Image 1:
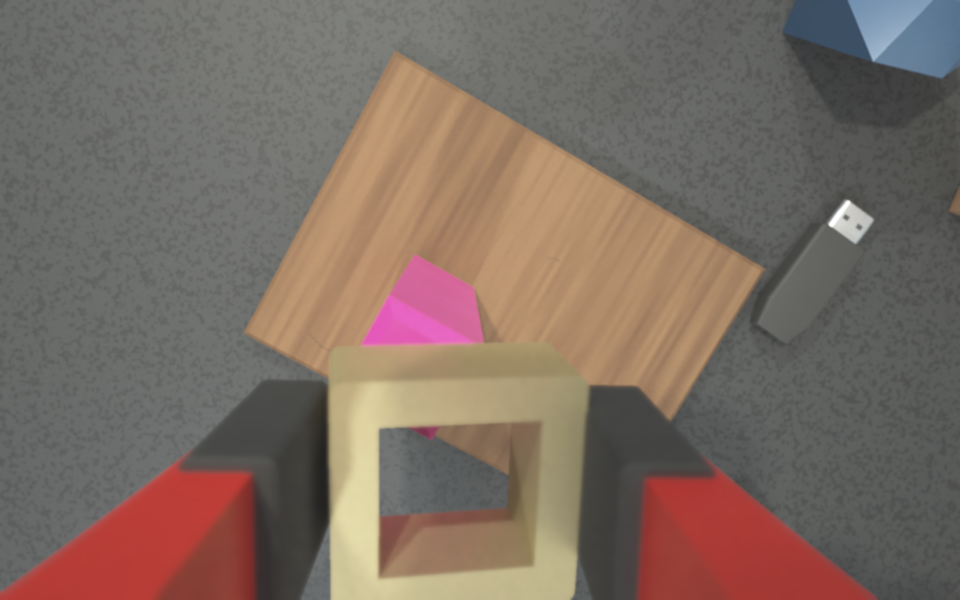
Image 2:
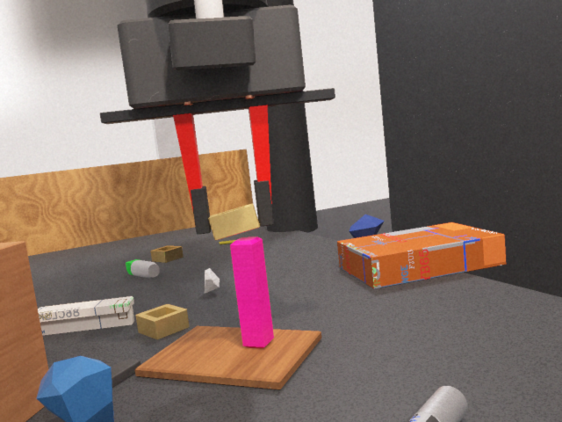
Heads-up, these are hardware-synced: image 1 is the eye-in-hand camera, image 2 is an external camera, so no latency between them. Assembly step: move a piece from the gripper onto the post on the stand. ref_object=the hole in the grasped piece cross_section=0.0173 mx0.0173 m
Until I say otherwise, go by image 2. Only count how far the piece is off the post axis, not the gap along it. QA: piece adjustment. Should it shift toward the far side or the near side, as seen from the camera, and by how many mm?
Near side, 9 mm
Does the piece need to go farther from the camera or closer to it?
Closer to the camera, by 9 mm.
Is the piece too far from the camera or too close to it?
Too far from the camera, by 9 mm.
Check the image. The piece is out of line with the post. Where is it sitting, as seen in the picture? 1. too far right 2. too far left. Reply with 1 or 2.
2
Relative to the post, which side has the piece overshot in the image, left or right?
Left
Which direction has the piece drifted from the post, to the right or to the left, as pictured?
It has drifted to the left.
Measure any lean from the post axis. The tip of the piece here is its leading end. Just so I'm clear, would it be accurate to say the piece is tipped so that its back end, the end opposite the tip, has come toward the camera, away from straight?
No
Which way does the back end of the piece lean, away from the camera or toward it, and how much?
Away from the camera, 4 degrees.
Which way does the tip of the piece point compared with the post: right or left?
Right
